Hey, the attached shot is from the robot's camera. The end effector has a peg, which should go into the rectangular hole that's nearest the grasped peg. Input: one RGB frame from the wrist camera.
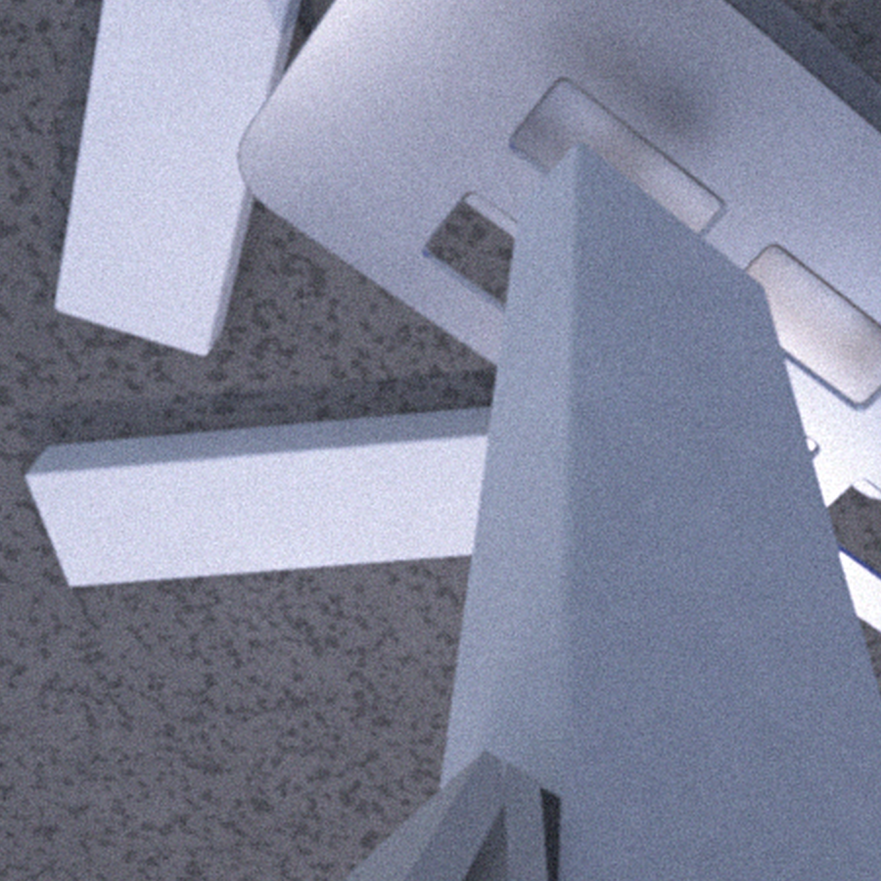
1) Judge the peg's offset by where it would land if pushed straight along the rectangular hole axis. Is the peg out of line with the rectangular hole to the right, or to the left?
right
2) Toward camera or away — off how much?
4.0 mm toward the camera.
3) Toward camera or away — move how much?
4.0 mm away from the camera.
